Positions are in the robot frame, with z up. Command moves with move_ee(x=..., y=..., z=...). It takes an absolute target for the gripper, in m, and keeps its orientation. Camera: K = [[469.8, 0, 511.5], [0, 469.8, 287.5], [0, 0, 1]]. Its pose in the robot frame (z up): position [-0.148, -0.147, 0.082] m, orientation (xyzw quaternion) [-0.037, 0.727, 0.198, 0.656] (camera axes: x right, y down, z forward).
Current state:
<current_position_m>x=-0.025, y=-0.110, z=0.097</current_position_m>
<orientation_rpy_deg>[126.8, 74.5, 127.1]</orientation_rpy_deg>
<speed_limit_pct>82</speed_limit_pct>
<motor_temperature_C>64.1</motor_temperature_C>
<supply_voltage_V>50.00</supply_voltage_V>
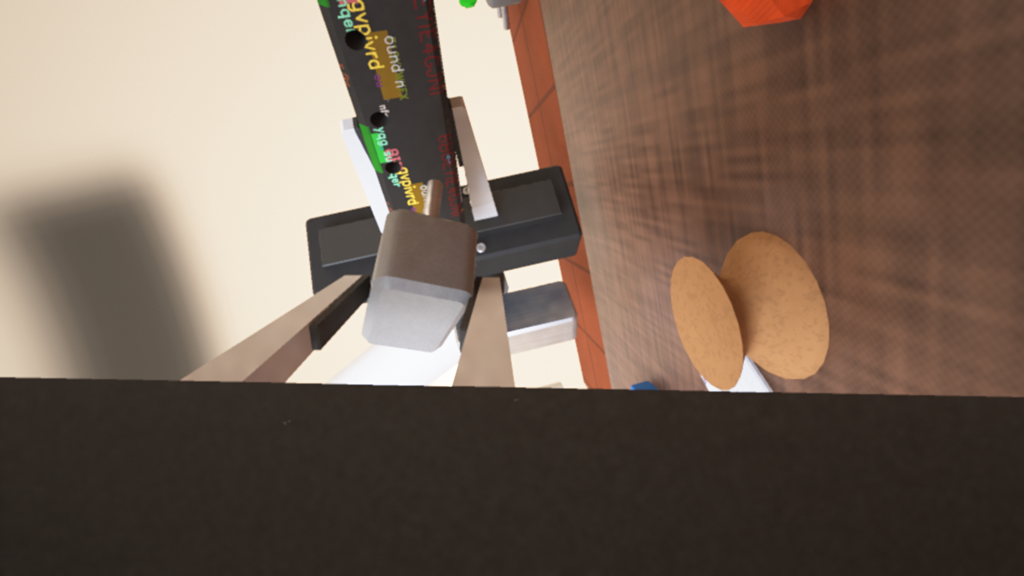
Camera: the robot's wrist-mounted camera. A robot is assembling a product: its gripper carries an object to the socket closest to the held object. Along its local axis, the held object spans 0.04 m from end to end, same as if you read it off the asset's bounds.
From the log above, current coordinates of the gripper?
x=-0.025, y=-0.110, z=0.097
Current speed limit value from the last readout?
82%
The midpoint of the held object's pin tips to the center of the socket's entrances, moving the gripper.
move_ee(x=-0.008, y=-0.129, z=0.106)
